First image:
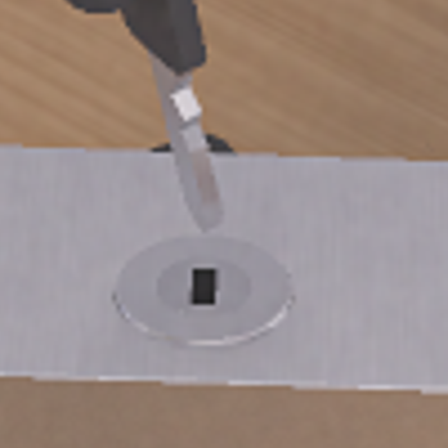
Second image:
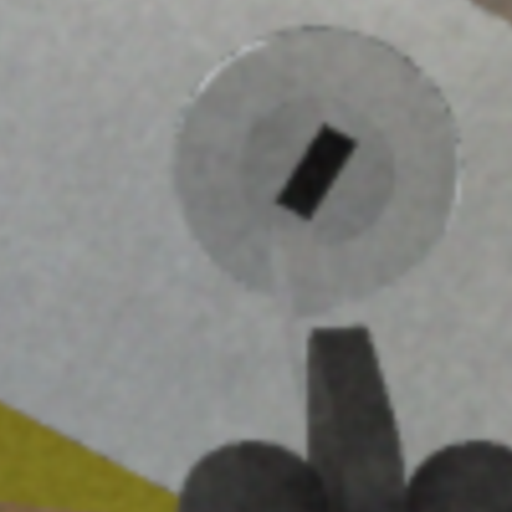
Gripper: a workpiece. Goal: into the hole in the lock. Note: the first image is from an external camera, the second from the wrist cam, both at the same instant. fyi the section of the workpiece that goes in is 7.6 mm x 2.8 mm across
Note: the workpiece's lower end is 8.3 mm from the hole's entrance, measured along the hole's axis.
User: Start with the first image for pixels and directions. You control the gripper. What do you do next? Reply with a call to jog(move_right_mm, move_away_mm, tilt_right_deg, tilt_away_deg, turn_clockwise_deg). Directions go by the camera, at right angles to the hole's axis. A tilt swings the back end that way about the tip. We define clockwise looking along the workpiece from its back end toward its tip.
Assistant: jog(-0.7, -3.6, 11, -3, 31)
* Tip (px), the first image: (209, 224)
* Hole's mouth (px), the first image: (204, 286)
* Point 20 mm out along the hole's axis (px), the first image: (204, 171)
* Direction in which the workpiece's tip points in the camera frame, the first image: [0.17, 0.72, 0.67]
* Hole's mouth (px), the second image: (316, 172)
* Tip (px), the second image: (286, 235)
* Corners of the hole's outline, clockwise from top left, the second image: (323, 122), (359, 142), (309, 221), (274, 201)
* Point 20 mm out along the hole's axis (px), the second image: (310, 253)
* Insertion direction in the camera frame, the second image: [0.00, -0.33, 0.94]
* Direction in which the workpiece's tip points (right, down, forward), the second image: [-0.15, -0.46, 0.88]
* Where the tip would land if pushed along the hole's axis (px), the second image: (290, 202)
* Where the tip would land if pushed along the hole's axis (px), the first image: (209, 271)
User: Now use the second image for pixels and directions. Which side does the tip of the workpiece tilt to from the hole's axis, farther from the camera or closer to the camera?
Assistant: Closer
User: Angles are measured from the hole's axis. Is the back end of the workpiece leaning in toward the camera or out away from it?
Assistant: away
